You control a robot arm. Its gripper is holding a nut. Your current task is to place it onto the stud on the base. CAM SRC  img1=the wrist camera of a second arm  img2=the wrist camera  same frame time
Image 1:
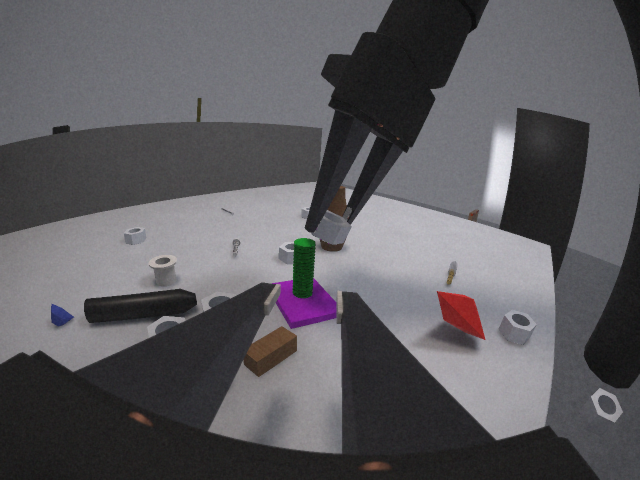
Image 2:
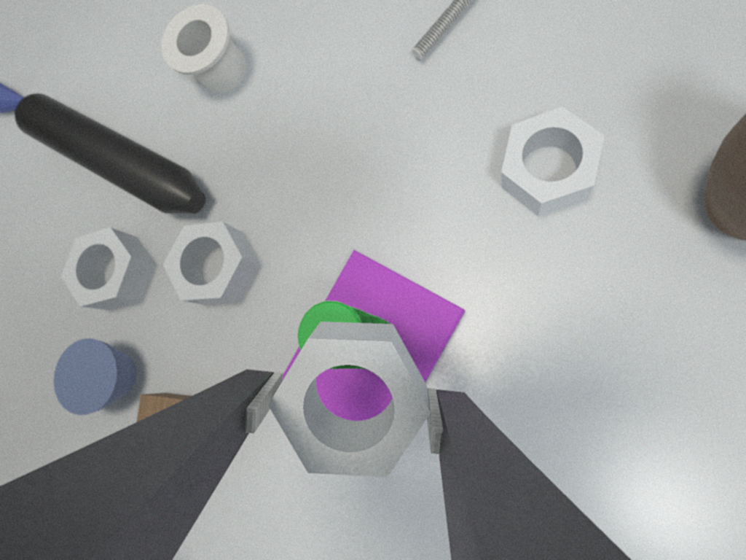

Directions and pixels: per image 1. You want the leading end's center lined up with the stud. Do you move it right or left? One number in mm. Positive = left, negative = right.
16.7

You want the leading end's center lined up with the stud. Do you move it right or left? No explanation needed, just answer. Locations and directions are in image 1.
Left

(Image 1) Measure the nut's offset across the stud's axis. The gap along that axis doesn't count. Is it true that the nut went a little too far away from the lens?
Yes

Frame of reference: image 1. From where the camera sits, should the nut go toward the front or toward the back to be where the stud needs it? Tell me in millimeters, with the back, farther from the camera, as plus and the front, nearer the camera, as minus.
-1.3 mm

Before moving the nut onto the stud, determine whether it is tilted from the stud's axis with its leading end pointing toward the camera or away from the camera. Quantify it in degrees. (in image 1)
Away, 1°

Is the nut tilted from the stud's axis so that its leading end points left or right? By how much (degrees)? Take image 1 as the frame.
Left, 21°

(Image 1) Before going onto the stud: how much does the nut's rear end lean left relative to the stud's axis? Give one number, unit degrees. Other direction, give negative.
-21

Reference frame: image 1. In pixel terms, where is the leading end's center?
[324, 234]

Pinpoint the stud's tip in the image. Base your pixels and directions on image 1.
[304, 241]

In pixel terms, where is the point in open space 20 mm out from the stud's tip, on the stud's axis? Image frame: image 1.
[306, 220]

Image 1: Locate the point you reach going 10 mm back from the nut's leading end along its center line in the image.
[329, 224]

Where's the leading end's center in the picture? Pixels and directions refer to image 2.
[355, 383]

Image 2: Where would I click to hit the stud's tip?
[328, 334]

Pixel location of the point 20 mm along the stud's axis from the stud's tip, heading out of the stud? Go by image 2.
[301, 329]

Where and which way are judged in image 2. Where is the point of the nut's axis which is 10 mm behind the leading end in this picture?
[351, 397]

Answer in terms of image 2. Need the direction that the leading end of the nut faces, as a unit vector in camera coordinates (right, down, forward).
[0.06, -0.14, 0.99]

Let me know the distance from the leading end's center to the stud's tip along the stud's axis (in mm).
7.5 mm

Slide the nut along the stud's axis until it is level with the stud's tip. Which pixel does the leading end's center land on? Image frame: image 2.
[363, 382]

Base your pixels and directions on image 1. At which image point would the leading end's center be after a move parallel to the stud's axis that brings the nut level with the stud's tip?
[323, 242]
